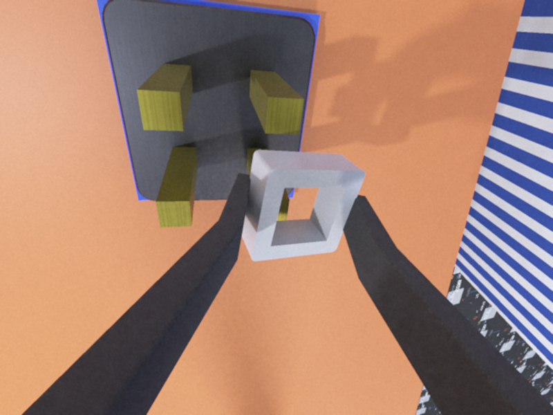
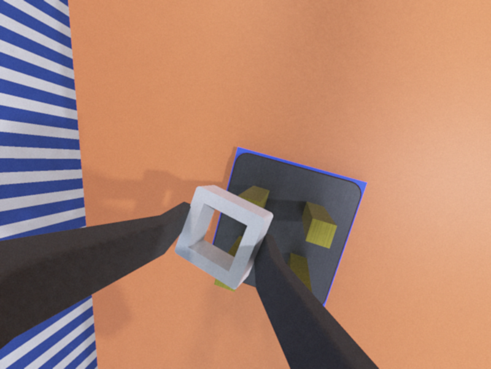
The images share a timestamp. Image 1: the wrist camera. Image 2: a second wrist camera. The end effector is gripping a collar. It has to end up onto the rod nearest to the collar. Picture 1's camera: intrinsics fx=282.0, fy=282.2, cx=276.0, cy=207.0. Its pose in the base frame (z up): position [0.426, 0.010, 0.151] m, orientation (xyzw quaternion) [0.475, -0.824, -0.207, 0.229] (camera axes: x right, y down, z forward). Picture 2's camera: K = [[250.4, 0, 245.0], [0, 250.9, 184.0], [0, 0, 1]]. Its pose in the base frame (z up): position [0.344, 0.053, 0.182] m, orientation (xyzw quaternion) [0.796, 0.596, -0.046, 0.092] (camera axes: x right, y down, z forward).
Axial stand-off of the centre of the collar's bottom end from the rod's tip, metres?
0.0053 m
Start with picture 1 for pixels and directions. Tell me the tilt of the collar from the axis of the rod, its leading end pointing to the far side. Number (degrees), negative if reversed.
-4
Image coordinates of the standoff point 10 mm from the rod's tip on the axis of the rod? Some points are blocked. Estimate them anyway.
(278, 227)
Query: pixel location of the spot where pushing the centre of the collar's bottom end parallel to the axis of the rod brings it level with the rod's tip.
(287, 188)
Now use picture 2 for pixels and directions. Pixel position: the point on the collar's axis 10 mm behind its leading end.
(220, 234)
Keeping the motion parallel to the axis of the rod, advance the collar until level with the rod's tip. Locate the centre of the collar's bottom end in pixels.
(232, 227)
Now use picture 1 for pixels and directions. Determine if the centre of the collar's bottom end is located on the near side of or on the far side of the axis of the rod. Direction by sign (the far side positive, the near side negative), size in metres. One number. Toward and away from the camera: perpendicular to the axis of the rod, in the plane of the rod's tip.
-0.0083
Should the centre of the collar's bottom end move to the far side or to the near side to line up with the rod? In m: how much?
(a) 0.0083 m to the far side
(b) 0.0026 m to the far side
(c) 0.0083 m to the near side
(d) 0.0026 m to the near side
a
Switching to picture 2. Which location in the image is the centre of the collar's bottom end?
(229, 230)
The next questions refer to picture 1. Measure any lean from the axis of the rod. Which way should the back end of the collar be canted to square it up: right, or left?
It should be canted left.
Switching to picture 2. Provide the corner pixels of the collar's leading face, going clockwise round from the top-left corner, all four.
(212, 183), (274, 213), (247, 278), (190, 244)
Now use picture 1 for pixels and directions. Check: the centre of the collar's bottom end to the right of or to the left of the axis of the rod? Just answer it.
Right
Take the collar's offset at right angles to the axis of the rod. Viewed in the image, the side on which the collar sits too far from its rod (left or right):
Right
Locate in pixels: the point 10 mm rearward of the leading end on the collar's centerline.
(302, 210)
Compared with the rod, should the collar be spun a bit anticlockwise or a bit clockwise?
anticlockwise
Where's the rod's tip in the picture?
(273, 211)
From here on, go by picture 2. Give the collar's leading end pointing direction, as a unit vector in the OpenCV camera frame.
[0.36, -0.04, 0.93]
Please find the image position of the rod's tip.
(246, 209)
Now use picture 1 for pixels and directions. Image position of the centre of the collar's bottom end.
(290, 195)
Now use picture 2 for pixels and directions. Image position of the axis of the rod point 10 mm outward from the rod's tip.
(242, 214)
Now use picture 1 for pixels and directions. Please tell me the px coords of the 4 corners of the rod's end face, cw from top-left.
(260, 199), (289, 199), (286, 222), (258, 223)
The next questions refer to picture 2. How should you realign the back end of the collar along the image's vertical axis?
Tilt it down
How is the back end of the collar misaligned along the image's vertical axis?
Tilted up
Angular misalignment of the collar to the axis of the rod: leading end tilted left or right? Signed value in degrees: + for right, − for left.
+10
